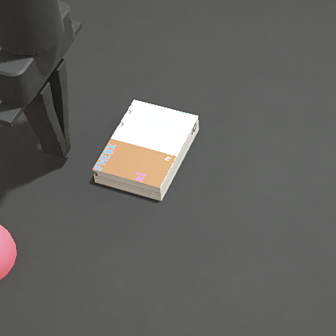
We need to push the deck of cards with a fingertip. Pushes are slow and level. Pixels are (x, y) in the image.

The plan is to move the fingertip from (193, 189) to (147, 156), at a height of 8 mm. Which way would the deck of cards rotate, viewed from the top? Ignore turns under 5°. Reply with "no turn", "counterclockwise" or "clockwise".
clockwise
